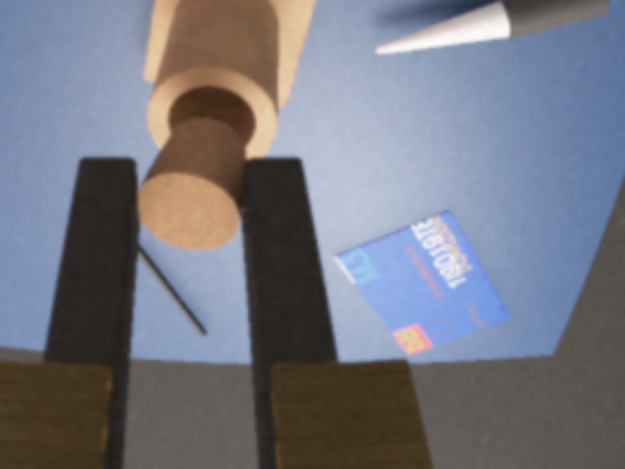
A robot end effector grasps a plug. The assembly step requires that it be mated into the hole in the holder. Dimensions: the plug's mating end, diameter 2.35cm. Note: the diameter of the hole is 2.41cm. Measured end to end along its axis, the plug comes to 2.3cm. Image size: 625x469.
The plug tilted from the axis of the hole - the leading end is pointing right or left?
right
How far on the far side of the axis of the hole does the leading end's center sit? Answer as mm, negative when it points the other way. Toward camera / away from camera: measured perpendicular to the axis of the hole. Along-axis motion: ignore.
0
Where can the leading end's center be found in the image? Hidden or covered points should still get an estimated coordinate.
(207, 150)
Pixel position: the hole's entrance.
(211, 122)
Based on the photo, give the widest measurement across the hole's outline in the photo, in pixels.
90
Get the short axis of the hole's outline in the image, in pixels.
71
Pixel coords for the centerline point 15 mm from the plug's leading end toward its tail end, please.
(194, 189)
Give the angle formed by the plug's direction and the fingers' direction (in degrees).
13
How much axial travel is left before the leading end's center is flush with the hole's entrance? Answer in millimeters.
12 mm
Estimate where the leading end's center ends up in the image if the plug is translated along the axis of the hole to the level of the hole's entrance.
(211, 122)
